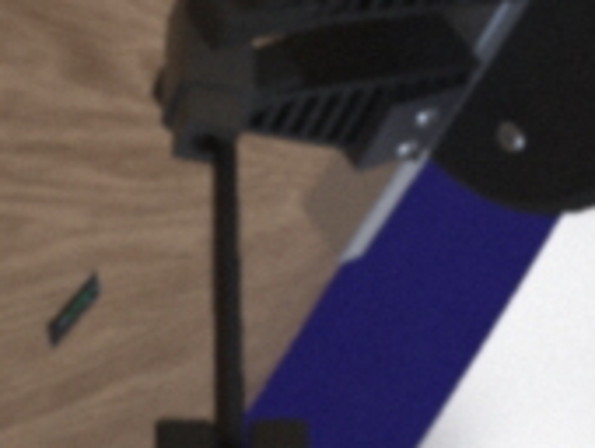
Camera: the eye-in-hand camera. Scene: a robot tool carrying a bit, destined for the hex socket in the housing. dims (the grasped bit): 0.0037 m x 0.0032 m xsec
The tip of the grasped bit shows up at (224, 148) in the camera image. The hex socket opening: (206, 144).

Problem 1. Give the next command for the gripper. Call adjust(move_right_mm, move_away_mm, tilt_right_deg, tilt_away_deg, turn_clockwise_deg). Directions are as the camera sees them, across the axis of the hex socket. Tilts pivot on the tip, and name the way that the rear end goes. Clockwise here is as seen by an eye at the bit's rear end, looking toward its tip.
adjust(-2.2, -0.6, -1, 0, 18)

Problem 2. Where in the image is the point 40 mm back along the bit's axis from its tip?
(230, 436)

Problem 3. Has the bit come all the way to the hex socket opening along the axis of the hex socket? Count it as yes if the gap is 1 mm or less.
Yes

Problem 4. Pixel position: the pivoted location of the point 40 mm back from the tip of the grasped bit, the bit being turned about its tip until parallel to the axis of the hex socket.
(224, 437)

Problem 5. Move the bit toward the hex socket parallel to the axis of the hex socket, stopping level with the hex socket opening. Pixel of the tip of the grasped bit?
(224, 147)
